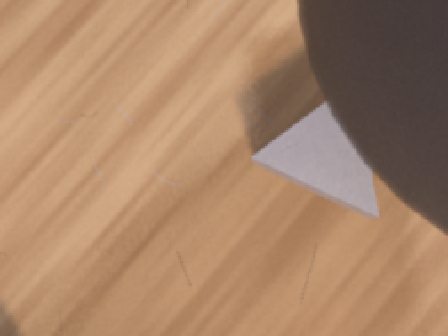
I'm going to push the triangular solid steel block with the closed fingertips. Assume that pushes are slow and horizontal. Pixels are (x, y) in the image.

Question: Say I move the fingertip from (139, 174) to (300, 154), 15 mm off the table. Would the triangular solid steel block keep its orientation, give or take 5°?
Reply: Yes.
